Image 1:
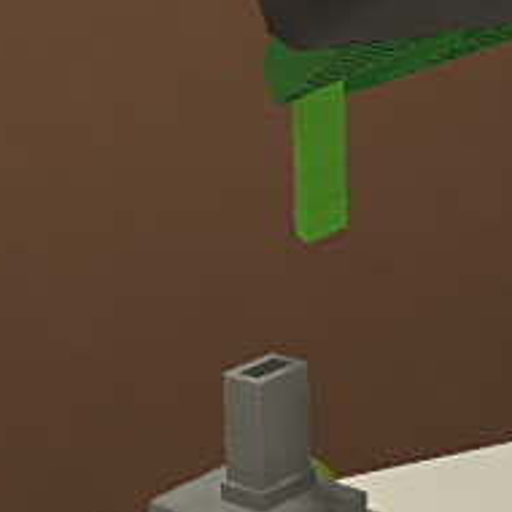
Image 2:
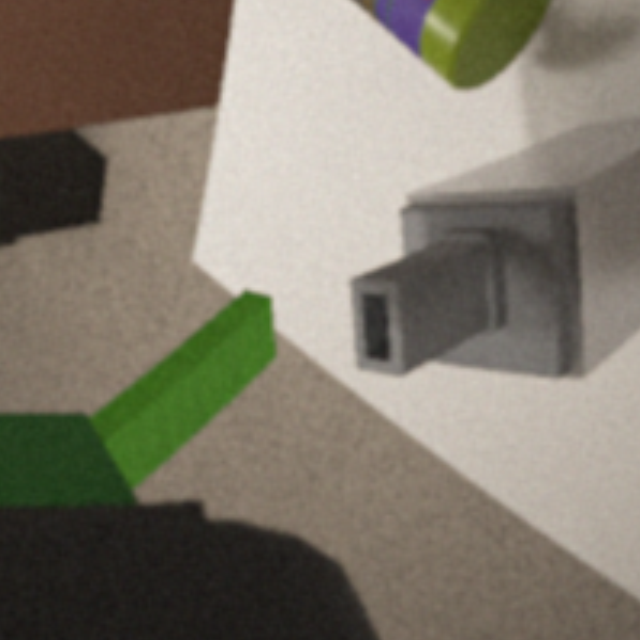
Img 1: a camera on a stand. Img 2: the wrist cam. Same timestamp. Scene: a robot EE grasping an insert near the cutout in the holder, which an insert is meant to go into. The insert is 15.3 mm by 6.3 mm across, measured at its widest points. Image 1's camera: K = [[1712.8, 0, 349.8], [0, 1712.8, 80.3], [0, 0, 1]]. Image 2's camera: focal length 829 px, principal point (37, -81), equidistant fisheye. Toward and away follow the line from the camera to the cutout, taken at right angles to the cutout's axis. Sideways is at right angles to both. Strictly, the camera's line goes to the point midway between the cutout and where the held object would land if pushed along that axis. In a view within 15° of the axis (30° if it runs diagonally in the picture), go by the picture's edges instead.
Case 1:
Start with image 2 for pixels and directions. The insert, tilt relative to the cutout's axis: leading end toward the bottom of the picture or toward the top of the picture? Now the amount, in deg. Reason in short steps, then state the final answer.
Leading end at (262, 322)
30 mm back along its center line: (164, 410)
If it were straight, that would be at (131, 365)
The difference has a component of 53.8 px toward the bottom of the picture
At about 5.48 px/mm, that's 53.8 / 5.48 = 9.8 mm
Its back end leans asin(9.8 / 30) = 19° that way, so its leading end points toward the top of the picture
Answer: 19° up
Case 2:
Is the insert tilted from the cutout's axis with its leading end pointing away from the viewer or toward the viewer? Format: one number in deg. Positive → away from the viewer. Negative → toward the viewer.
6
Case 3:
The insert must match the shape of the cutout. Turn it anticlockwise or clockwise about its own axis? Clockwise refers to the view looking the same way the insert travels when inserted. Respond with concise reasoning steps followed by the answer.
Across its leading end, its midline runs from (248, 318) to (276, 326)
Matched to the cutout, that would run from (249, 321) to (275, 323)
So it's rolled about 15° clockwise
Answer: Anticlockwise
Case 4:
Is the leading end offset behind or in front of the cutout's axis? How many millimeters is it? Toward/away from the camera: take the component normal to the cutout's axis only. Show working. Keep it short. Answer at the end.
Image 2: leading end at (262, 322), cutout at (376, 327)
Image 1: leading end at (321, 231), cutout at (265, 368)
Let g be the gap along the axis, d the offset away from image 2's camera, and s the offset downward in image 2
s ≈ -10.8 mm
In image 2 it looks 19.7 mm out along the axis: 0.72 g + 0.7 d + 0.02 s = 19.7
In image 1 it looks 18.9 mm across the axis (right is positive): -0.95 d - 0.32 s = 18.9
Solving: g = 43.5 mm, d = -16.3 mm
Answer: 16.3 mm in front
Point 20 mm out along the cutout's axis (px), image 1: (264, 308)
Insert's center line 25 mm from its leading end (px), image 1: (319, 166)
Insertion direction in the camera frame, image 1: [0.02, 0.98, 0.18]
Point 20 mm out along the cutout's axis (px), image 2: (316, 354)
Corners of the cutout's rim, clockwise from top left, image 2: (360, 292), (386, 295), (391, 362), (365, 358)
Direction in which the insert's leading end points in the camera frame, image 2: [0.72, -0.20, 0.66]
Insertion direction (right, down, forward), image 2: [0.90, 0.00, 0.44]
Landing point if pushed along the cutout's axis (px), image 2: (405, 265)
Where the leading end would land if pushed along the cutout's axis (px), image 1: (323, 360)
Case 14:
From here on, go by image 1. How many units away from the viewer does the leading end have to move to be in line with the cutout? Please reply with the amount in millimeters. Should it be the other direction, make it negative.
-5.4
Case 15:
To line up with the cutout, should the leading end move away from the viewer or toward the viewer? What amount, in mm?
5.4 mm toward
